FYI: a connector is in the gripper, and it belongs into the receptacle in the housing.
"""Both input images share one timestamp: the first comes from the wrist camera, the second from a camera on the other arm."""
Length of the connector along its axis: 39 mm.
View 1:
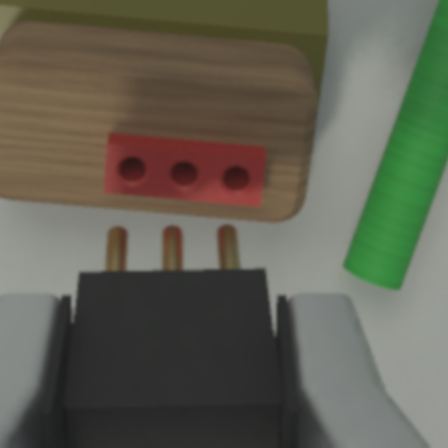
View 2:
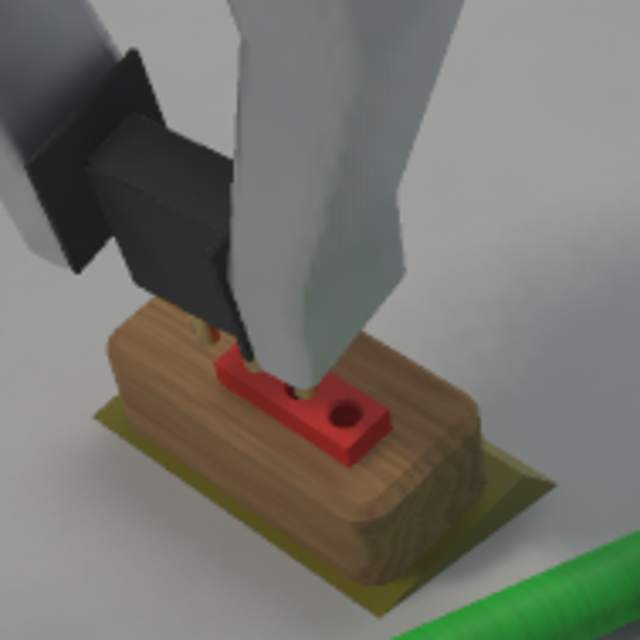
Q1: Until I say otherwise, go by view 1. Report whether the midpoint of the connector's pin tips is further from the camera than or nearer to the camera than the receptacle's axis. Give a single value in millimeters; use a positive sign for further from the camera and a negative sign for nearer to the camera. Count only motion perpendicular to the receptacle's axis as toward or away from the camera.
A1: 5

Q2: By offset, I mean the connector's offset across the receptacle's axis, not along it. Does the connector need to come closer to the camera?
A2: Yes.

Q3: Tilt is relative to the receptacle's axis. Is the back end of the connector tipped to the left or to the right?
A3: right

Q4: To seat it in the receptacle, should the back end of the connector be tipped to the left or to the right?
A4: left

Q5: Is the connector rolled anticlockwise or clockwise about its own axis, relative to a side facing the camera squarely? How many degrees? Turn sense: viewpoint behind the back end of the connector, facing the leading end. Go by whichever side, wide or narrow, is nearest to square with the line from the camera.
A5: Anticlockwise, 0.2 degrees

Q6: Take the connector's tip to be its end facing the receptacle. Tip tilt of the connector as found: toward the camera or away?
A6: As found, the tip is tilted 7.1° toward the camera.

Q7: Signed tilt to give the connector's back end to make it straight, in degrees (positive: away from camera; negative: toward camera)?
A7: -7.1°

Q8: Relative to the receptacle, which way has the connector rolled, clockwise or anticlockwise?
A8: Anticlockwise

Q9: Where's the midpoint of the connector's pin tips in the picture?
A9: (172, 233)

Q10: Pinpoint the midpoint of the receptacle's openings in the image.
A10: (184, 175)

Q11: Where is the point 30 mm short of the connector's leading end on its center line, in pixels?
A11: (173, 380)

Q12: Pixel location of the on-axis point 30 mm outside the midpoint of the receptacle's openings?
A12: (180, 279)

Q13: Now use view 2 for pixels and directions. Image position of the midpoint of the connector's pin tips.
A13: (256, 362)

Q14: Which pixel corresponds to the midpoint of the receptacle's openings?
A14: (299, 385)

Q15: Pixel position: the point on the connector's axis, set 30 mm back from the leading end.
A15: (205, 221)

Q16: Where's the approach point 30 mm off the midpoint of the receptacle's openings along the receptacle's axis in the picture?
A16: (267, 227)

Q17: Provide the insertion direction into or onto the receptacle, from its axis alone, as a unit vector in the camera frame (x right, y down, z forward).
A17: [0.17, 0.63, 0.76]

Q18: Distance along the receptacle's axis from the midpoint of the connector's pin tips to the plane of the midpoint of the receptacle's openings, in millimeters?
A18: 9 mm

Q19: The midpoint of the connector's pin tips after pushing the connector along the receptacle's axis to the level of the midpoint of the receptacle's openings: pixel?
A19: (266, 405)

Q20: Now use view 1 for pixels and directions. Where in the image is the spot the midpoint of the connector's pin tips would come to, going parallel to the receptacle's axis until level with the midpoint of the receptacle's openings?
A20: (173, 205)
